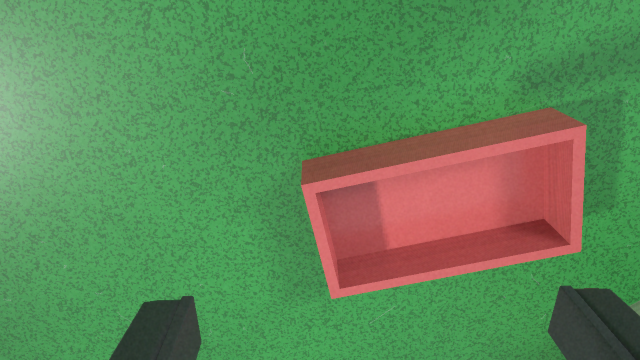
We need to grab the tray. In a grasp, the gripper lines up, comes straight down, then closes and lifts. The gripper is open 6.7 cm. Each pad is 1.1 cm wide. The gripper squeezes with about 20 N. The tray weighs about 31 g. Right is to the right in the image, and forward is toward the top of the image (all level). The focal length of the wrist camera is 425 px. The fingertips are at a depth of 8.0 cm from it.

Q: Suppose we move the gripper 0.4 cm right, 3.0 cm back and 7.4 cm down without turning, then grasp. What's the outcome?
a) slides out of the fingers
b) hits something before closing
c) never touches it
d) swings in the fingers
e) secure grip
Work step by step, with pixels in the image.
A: Open fingertips: (265, 240) and (442, 235)
Their height above the table: 1.5 cm
Way in: clear.
The fingers overlap it by 0.7 cm from their tips.
Width at the pads: 0.6 cm
Once gripped, the pads press on it head-on.
Weight: about 31 g
Center of mass: (436, 201), 4.5 cm horizontally from the middle of where it's gripped
The pads can hold that.
Answer: e

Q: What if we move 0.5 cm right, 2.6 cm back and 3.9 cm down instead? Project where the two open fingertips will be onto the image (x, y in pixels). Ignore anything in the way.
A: (257, 293) and (482, 286)

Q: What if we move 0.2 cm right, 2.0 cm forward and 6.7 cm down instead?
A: (247, 115) and (461, 110)

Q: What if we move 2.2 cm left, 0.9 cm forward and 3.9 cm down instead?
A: (145, 186) and (400, 179)
